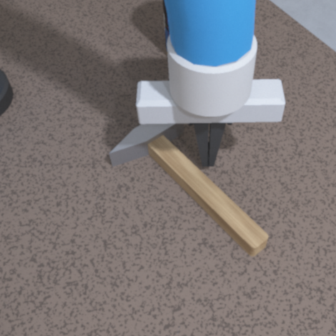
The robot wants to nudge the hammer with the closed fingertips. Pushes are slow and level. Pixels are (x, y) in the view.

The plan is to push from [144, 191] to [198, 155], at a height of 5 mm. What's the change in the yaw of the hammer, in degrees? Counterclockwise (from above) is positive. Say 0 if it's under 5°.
41
